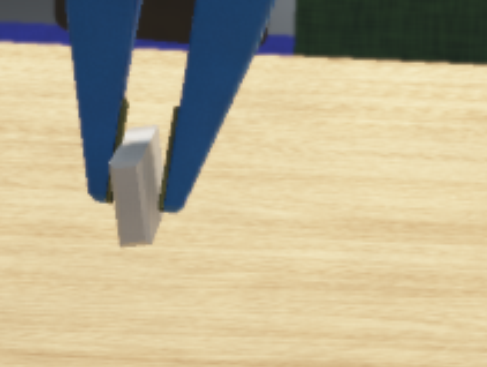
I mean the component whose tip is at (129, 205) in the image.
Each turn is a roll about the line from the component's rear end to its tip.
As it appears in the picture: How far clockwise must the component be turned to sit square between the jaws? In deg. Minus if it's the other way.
16
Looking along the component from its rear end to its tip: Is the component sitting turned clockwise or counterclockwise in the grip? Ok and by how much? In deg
Clockwise, 16 degrees
